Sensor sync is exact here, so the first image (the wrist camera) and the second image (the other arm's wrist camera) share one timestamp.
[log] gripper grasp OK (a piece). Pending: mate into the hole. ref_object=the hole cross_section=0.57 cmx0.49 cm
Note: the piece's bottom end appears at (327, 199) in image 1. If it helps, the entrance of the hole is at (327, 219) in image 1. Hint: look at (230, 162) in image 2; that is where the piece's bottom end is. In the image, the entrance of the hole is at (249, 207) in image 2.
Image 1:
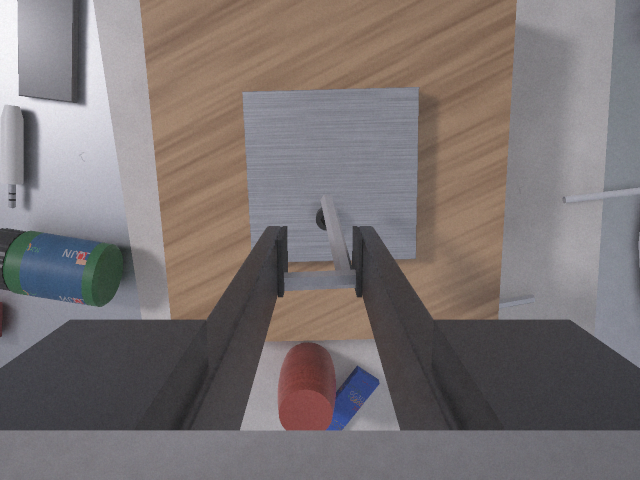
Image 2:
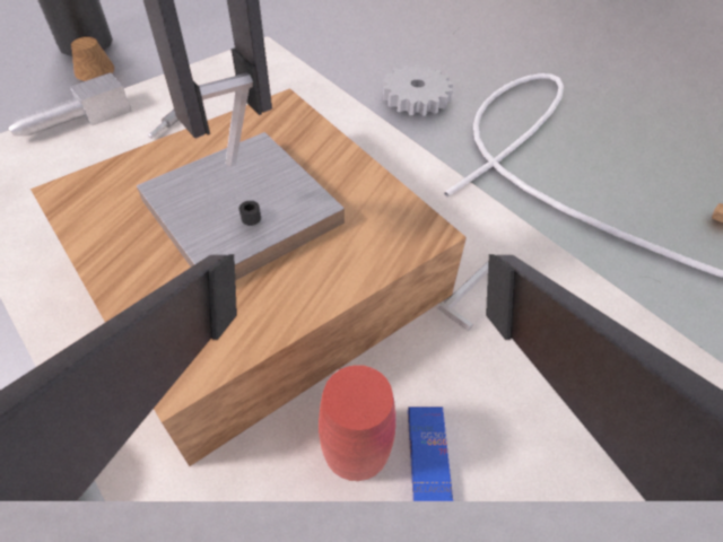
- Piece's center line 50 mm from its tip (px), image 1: (346, 277)
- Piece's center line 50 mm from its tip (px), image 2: (243, 82)
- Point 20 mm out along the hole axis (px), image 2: (242, 174)
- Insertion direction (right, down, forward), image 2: [-0.02, 0.63, 0.77]
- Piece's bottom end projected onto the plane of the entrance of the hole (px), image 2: (237, 194)
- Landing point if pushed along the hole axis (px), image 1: (326, 194)

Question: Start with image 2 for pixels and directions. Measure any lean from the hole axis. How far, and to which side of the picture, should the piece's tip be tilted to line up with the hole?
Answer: 12° to the right

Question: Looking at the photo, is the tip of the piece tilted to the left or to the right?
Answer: To the left.

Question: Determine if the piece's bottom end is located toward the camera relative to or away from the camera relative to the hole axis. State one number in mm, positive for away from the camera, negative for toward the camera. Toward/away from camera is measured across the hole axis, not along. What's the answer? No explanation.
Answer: 10.2

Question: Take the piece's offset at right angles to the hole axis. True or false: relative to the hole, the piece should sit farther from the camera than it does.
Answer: False

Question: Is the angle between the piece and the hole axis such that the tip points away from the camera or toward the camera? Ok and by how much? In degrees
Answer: Away, 17°

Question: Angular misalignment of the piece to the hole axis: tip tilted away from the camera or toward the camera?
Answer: Away

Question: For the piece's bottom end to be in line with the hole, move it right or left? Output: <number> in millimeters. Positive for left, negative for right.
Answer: -4.0

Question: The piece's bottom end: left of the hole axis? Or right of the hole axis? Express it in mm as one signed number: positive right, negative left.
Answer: -4.0

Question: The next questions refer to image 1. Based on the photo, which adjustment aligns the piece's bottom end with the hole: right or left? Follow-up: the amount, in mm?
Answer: Right, 0.2 mm

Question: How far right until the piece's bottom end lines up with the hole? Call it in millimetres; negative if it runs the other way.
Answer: 0.2

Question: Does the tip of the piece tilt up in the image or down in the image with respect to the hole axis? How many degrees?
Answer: Up, 20°
